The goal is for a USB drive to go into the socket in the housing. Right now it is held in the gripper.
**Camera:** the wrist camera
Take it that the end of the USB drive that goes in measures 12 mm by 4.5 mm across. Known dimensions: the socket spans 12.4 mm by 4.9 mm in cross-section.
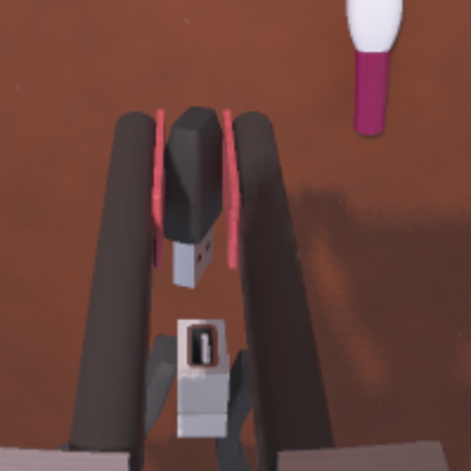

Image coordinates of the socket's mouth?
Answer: (202, 345)
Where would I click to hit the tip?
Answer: (193, 271)
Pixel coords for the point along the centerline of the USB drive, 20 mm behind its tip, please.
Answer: (194, 191)
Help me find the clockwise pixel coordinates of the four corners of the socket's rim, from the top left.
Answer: (191, 328), (211, 328), (213, 364), (192, 364)
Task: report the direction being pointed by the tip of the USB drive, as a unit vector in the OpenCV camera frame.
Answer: [0.00, 0.94, 0.34]
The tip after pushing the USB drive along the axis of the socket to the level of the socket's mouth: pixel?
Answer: (192, 351)
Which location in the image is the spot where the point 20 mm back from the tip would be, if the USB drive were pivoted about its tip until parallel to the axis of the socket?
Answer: (194, 195)
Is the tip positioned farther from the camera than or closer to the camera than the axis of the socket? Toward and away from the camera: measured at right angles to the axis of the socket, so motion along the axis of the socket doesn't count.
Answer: Closer
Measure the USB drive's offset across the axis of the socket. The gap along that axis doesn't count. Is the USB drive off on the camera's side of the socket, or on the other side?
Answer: the camera's side
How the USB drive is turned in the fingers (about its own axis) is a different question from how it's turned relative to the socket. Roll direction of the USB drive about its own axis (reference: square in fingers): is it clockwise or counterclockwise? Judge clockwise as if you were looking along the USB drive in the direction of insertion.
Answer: Clockwise
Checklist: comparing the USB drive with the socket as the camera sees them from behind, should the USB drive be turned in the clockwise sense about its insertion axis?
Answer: No
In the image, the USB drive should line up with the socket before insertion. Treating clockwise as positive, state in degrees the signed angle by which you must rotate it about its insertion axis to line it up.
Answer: -22°
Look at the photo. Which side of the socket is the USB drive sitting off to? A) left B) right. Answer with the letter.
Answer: A
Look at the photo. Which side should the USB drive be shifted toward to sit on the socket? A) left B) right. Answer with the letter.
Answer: B
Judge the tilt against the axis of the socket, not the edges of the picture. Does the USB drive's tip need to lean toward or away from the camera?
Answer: It needs to lean away from the camera.
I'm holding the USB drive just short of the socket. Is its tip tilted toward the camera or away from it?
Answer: Toward the camera.
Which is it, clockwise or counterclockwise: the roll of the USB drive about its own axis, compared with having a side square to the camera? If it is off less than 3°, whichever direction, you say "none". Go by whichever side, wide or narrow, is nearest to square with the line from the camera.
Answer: Clockwise
